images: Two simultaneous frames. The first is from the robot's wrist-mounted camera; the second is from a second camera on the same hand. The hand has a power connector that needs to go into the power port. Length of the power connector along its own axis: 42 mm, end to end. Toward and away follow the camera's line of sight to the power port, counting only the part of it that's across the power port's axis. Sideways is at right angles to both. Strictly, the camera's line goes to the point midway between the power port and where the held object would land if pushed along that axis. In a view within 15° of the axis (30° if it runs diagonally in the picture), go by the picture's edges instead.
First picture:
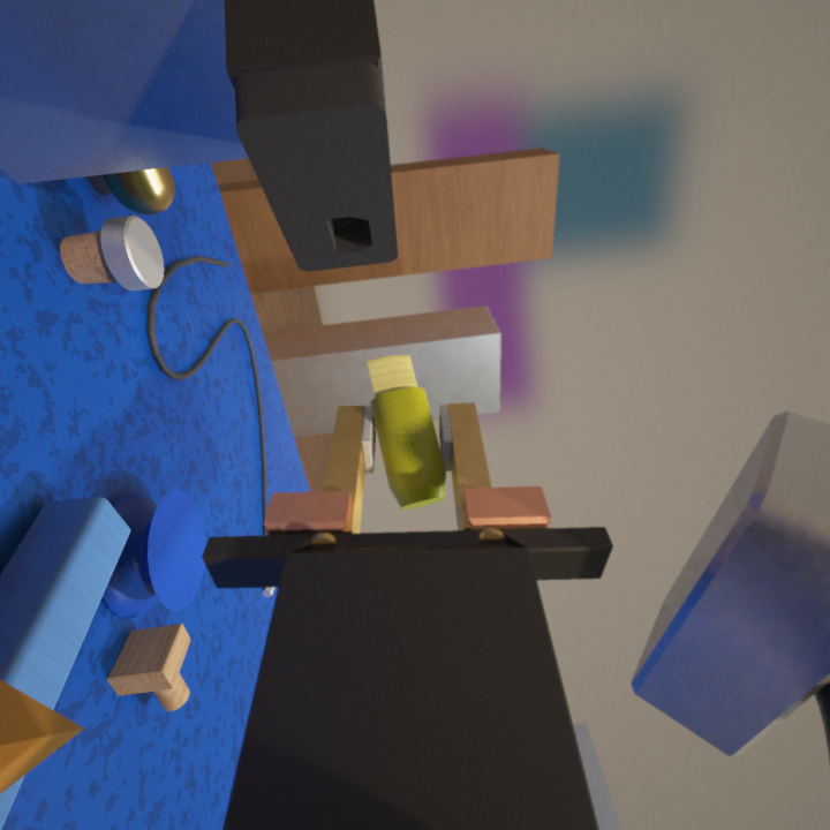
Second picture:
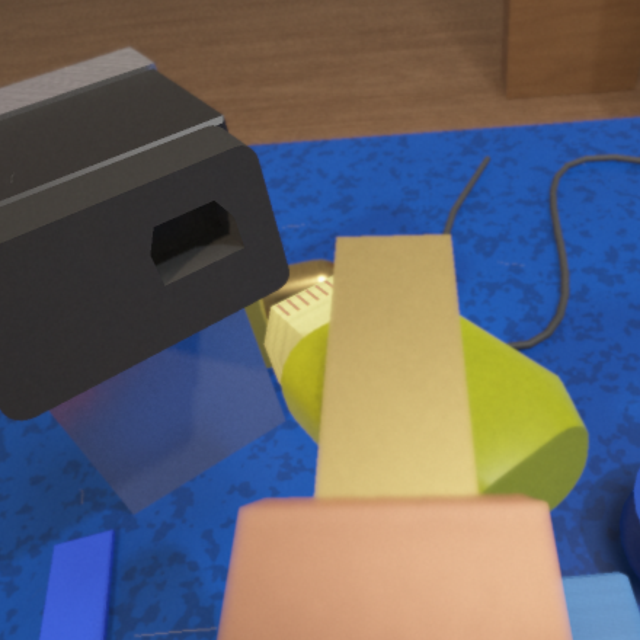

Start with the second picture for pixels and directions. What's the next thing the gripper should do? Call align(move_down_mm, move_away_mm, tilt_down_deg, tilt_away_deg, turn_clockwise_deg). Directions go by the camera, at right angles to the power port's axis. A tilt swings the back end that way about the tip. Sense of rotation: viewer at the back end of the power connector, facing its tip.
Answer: align(4.8, 6.0, 2, 6, -1)
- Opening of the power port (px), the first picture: (351, 235)
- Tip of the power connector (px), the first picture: (389, 367)
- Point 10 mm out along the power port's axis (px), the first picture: (353, 262)
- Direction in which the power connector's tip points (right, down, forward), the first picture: [-0.23, -0.94, 0.26]
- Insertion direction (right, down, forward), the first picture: [-0.12, -0.96, 0.25]
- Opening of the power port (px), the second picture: (195, 240)
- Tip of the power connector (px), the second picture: (319, 321)
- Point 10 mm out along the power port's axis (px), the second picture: (217, 262)
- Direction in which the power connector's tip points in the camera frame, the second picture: [-0.58, -0.46, 0.67]
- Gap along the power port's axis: 45 mm
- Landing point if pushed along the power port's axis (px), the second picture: (193, 203)
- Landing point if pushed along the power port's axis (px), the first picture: (374, 237)
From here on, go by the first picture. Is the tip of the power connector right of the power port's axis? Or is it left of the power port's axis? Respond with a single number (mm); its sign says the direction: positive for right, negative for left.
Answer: 8
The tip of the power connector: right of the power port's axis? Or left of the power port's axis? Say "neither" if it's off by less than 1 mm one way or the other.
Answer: Right
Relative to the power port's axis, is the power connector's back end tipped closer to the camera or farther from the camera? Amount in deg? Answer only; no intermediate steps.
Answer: 1° closer
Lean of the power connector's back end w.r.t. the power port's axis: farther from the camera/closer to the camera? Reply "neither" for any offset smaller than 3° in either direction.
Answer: neither
